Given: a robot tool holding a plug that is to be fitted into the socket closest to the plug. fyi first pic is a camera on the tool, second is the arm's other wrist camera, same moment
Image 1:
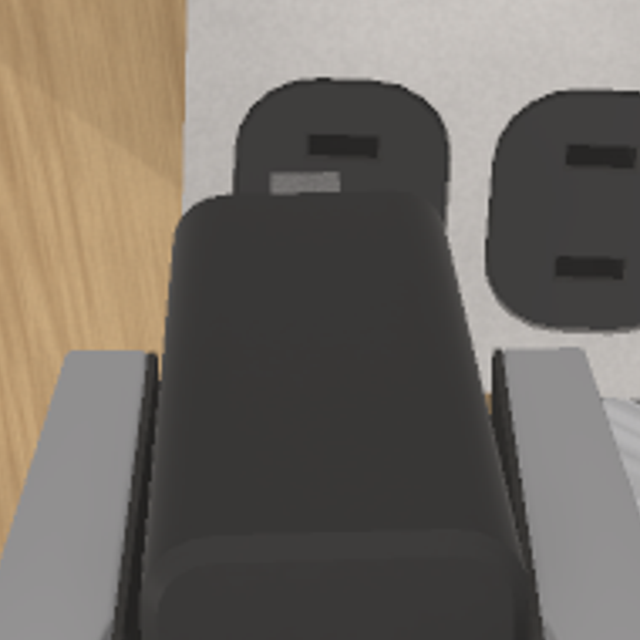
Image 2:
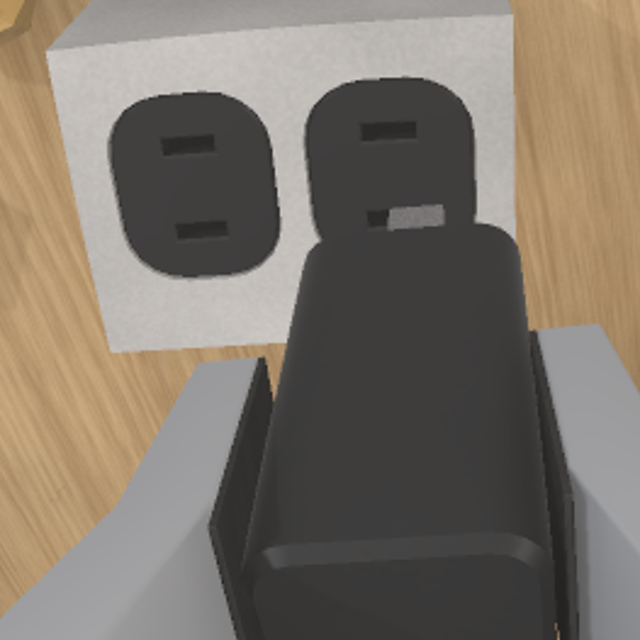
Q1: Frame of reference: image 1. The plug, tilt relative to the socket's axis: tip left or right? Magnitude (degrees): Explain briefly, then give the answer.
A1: Tip at (305, 240)
50 mm back along its center line: (327, 587)
If it were straight, that would be at (300, 591)
The difference has a component of 27.1 px right
At about 15.02 px/mm, that's 27.1 / 15.02 = 1.8 mm
Its rear end leans asin(1.8 / 50) = 2° that way, so its tip points left
Final answer: Left, 2°

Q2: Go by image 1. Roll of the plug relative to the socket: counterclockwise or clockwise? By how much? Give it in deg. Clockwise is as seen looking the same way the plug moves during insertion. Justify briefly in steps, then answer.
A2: Across its tip, its midline runs from (271, 241) to (338, 239)
Matched to the socket, that would run from (271, 239) to (338, 241)
So it's rolled about 3° counterclockwise
Final answer: Counterclockwise, 3°

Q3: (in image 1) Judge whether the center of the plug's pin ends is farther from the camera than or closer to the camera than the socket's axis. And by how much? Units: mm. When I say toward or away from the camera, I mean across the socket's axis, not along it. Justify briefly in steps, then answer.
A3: Image 1: tip at (305, 240), socket at (340, 203)
Image 2: tip at (422, 257), socket at (391, 176)
Let g be the gap along the axis, d the offset away from image 1's camera, and s the offset to the right in image 1
s ≈ -3.5 mm
In image 1 it looks 3.3 mm out along the axis: 0.44 g + 0.9 d + 0.02 s = 3.3
In image 2 it looks 9.6 mm out along the axis: 0.42 g - 0.9 d + 0.12 s = 9.6
Solving: g = 15.6 mm, d = -3.9 mm
Final answer: Closer, 3.9 mm

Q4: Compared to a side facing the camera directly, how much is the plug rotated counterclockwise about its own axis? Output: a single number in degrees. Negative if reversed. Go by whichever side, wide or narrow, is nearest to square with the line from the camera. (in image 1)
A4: -3

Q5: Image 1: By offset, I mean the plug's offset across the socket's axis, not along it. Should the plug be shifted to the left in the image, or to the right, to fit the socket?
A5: It should be shifted to the right.

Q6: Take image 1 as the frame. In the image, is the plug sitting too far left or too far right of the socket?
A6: Left
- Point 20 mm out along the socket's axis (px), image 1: (343, 300)
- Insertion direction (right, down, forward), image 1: [0.01, -0.30, 0.95]
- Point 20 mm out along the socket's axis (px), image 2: (389, 249)
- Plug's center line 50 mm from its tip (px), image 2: (411, 550)
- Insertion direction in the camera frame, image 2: [-0.05, -0.58, 0.81]
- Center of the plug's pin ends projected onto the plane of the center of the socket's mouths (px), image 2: (420, 200)
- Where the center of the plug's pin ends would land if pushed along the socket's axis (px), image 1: (306, 169)

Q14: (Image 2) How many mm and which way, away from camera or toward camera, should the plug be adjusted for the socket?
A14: 3.5 mm toward the camera.

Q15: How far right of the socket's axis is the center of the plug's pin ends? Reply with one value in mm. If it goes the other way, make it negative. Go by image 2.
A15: 3.9

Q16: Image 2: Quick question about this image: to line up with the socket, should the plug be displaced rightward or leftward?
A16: It should be displaced leftward.
